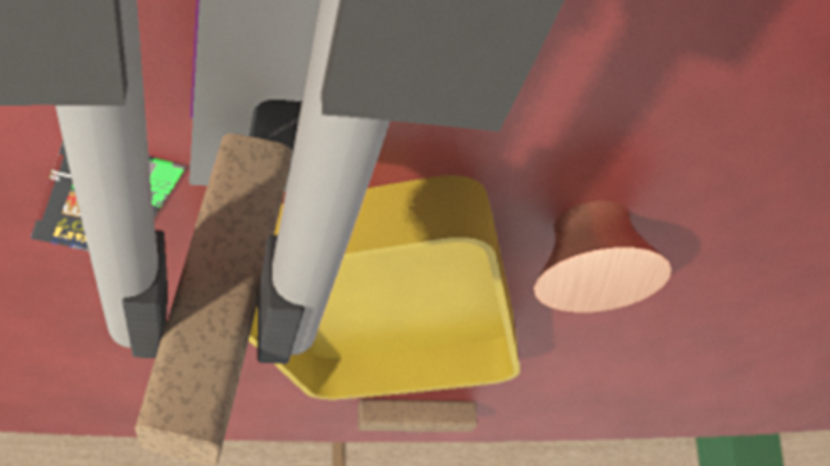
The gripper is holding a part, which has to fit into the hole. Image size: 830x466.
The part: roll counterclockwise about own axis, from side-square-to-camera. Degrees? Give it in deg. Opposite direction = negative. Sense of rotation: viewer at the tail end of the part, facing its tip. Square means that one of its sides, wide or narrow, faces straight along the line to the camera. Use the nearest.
5
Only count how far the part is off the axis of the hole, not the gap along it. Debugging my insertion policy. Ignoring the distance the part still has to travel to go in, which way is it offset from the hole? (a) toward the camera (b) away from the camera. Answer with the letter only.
b
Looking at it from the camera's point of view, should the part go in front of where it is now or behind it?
front
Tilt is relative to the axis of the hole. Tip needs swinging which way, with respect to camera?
Toward the camera.
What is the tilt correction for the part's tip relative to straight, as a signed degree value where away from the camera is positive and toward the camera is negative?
-3°
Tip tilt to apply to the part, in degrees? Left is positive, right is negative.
+11°
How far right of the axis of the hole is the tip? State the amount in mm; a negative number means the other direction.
-8.3
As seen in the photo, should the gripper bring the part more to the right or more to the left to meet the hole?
It should bring it more to the right.
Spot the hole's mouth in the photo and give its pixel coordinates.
(294, 128)
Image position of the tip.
(255, 158)
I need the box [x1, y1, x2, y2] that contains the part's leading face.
[222, 131, 291, 185]
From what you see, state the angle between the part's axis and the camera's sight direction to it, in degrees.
53 deg
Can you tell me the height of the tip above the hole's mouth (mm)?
6.7 mm
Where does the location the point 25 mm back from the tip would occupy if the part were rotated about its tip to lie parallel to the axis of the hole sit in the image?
(252, 260)
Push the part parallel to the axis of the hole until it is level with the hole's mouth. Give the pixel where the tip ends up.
(256, 134)
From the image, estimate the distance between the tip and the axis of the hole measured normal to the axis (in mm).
8.7 mm
